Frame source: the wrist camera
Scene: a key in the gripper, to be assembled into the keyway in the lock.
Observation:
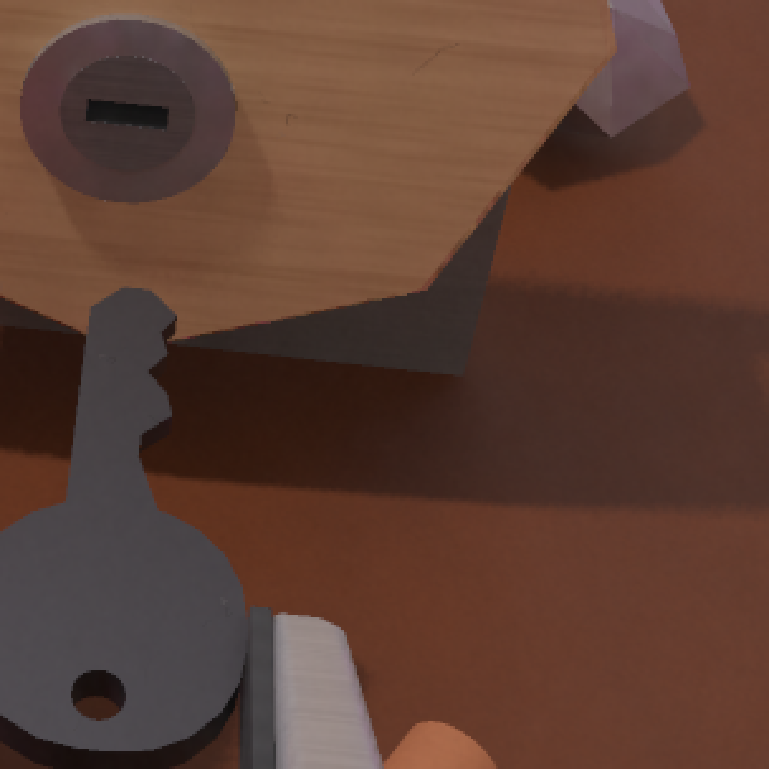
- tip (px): (136, 297)
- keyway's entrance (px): (127, 114)
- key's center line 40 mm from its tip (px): (99, 685)
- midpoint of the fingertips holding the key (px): (105, 625)
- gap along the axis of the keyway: 25 mm
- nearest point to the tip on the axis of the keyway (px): (114, 256)
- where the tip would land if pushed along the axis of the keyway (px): (146, 151)

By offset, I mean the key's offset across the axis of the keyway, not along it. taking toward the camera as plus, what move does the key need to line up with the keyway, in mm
+4 mm

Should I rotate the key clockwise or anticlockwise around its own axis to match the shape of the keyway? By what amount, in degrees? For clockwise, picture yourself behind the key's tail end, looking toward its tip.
clockwise, 1°

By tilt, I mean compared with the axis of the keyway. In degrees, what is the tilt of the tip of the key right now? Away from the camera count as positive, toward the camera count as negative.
-7°

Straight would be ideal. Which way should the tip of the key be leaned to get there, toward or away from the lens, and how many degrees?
Away from the lens, 7°

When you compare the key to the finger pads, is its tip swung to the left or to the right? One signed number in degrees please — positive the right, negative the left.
0
